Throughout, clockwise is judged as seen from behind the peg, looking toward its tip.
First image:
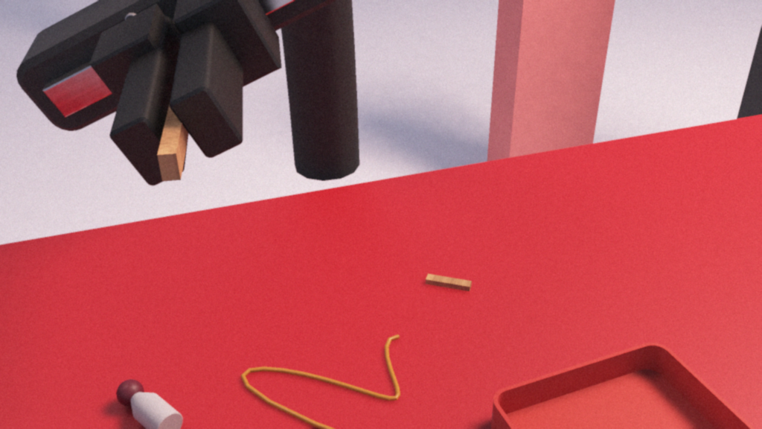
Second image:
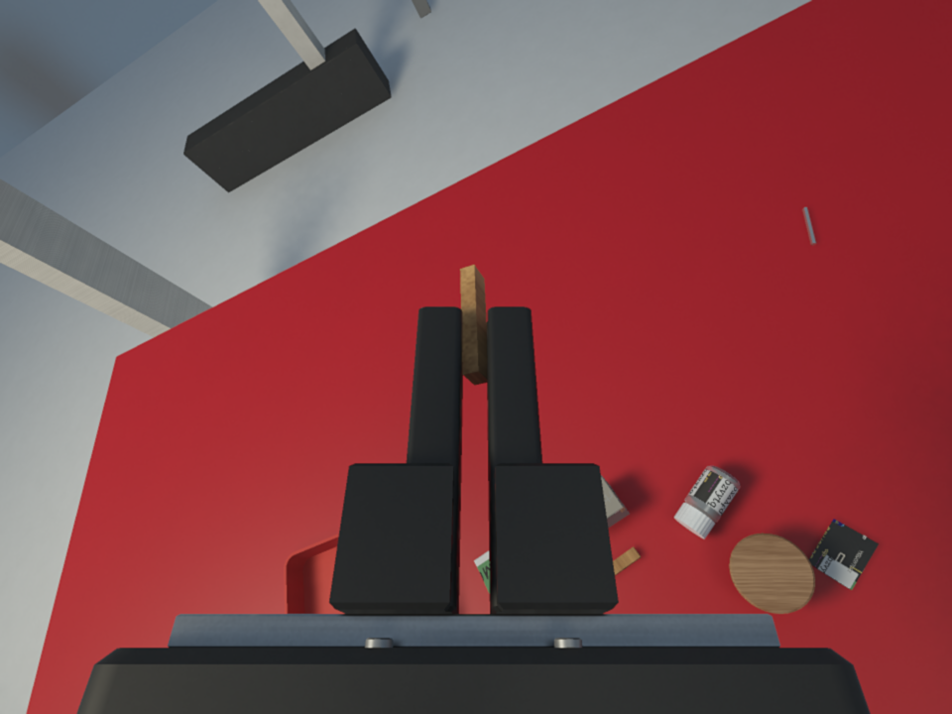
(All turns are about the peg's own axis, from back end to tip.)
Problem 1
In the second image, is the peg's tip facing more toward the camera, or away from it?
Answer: away
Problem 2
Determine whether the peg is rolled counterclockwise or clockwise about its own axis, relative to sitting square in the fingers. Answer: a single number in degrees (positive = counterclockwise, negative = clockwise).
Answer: 24
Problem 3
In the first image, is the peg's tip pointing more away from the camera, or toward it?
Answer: toward
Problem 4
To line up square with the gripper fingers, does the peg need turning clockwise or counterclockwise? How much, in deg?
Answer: clockwise, 24°
